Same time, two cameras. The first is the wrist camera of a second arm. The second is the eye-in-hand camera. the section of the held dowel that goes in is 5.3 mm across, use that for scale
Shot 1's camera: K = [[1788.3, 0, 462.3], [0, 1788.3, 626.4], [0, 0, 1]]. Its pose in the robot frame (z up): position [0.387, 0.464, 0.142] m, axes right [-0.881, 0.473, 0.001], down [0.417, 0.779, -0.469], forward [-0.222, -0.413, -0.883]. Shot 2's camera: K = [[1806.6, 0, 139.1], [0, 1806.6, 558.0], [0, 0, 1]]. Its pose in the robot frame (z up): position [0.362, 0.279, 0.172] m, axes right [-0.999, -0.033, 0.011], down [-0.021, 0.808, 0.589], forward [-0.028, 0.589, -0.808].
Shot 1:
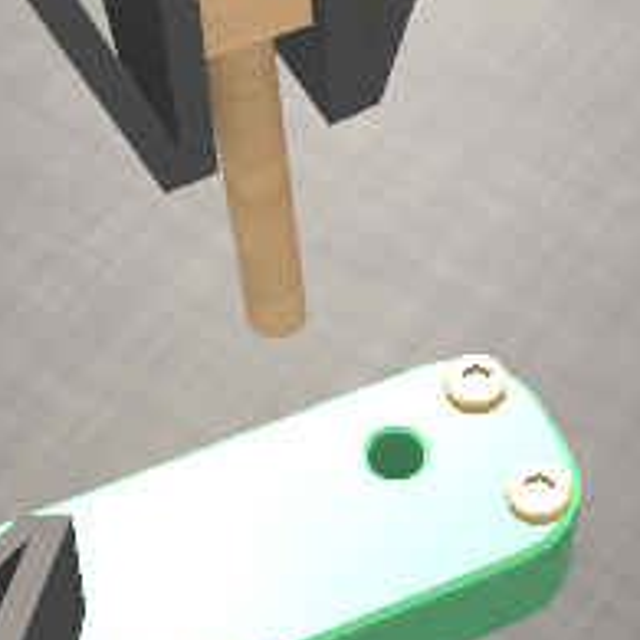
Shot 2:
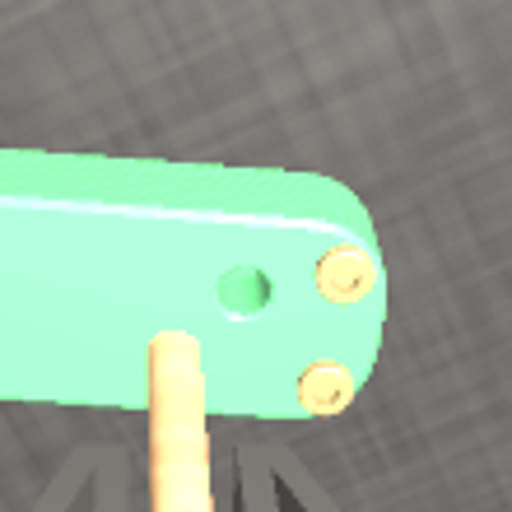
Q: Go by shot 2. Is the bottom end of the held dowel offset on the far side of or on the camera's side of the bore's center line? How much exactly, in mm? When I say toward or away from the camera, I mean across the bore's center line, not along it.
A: camera's side, 5.9 mm
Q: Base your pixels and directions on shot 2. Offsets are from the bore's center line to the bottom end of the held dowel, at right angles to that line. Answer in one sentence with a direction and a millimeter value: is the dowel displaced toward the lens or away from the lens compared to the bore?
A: It is displaced 5.9 mm toward the lens.
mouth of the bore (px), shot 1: (396,453)
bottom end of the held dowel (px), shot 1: (276,314)
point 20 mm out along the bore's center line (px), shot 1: (388,331)
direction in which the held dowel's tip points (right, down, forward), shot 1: [0.00, 0.47, 0.88]
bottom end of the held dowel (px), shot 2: (173,354)
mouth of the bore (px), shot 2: (244,294)
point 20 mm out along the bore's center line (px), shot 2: (255,386)
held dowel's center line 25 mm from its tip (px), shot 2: (180,495)
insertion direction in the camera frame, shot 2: [-0.01, -0.59, 0.81]
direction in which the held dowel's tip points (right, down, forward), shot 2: [-0.01, -0.59, 0.81]
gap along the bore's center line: 22.3 mm
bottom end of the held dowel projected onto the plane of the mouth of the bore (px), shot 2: (167,253)
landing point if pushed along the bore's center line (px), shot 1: (296,452)
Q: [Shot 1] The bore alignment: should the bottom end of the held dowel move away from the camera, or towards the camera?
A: towards
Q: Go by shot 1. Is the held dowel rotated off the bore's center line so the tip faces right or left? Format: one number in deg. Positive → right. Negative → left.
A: 0
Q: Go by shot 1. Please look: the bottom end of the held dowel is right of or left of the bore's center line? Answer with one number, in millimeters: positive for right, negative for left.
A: -9.9
